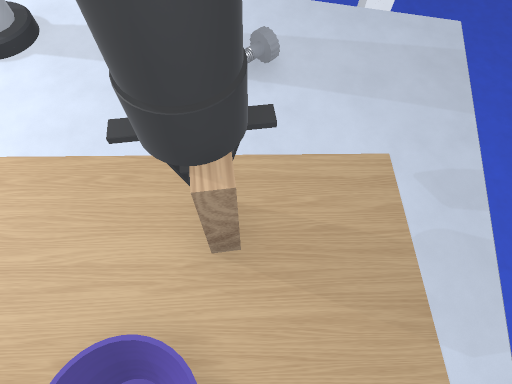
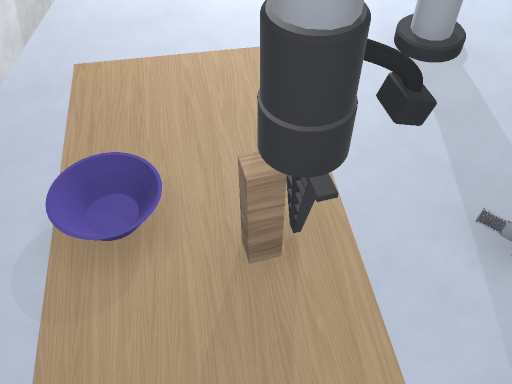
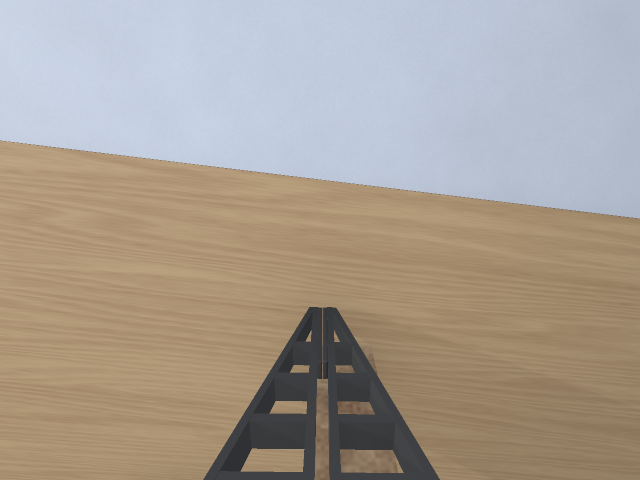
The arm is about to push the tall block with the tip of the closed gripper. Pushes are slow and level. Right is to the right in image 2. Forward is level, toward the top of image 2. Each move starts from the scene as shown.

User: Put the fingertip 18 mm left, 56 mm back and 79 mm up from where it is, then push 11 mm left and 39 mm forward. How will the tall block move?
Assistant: It starts to tip over.

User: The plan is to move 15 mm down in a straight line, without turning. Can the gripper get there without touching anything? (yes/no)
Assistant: no

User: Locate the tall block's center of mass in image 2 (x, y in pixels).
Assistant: (261, 210)
